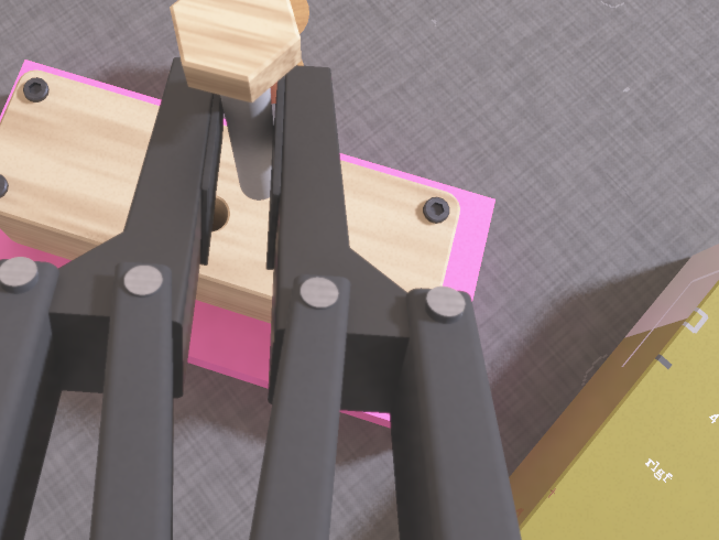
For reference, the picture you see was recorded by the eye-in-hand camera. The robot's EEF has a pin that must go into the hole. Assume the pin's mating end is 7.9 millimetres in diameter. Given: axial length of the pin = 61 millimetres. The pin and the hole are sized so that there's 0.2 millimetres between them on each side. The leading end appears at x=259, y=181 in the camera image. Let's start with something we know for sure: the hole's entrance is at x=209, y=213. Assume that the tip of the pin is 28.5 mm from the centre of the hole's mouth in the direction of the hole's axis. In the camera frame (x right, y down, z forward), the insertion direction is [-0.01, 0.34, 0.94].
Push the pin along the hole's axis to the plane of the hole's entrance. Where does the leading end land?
x=256, y=218
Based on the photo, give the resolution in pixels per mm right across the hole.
4.4
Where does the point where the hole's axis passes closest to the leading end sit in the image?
x=205, y=176
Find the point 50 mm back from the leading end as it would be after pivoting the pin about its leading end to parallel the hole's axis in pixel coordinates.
x=266, y=80
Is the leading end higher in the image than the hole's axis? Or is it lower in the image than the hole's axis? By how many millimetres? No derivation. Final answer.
Lower, 1 mm
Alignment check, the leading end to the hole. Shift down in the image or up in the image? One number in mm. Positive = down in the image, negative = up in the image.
-1
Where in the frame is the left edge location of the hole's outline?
x=191, y=213
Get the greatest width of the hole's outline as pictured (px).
36 px
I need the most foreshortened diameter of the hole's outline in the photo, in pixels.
35 px
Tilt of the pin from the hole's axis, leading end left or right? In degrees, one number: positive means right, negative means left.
4
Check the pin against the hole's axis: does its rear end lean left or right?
Left
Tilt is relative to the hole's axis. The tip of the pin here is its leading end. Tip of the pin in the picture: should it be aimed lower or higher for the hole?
higher
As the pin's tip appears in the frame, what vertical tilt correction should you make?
Tip tilted up
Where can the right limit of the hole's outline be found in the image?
x=228, y=213
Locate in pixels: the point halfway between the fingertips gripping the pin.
x=249, y=101
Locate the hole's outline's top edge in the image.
x=210, y=196
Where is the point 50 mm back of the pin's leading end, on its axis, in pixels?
x=239, y=59
